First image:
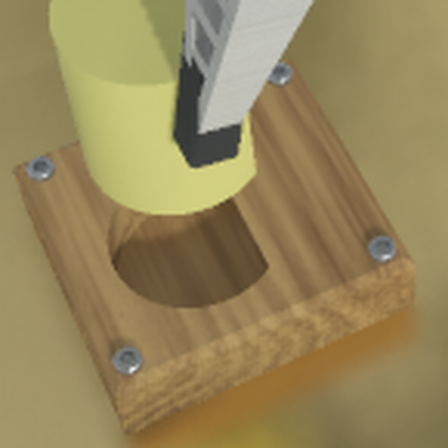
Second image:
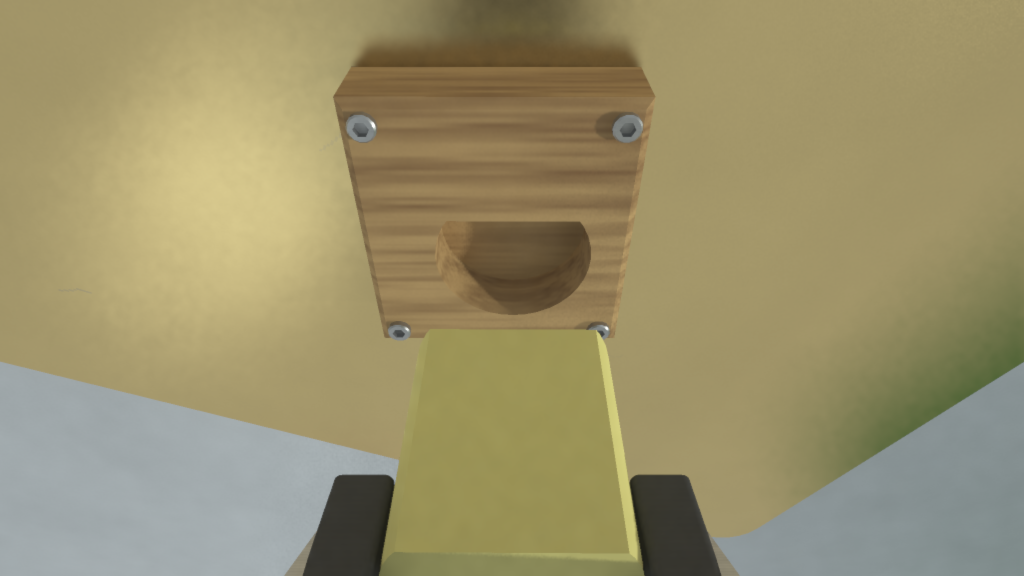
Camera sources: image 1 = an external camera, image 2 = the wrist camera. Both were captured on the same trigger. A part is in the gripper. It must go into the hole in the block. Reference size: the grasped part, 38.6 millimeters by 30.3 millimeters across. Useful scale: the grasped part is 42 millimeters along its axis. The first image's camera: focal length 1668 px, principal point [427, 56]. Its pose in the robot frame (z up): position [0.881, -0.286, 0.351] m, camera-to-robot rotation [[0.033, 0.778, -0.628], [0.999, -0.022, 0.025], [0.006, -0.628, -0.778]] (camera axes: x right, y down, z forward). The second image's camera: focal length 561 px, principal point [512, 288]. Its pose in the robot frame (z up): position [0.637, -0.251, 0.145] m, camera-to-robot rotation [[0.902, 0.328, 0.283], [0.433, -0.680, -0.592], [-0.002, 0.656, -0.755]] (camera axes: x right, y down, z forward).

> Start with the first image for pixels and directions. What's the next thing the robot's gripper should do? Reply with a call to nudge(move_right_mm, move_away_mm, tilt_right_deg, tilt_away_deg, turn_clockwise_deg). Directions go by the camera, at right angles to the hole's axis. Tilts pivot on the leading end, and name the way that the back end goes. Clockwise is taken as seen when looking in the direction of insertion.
nudge(0.0, 0.0, 0, 0, 0)
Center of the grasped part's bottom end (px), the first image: [177, 137]
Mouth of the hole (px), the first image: [194, 232]
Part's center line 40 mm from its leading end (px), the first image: [153, 11]
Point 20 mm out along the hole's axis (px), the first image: [185, 181]
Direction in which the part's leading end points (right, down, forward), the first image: [0.00, 0.63, 0.78]
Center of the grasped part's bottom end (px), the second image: [512, 367]
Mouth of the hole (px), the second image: [513, 258]
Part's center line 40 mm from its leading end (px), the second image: [511, 572]
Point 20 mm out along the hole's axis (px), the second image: [513, 313]
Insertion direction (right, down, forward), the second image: [0.00, -0.66, 0.75]
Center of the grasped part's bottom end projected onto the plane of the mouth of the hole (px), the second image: [513, 258]
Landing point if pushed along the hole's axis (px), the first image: [194, 232]
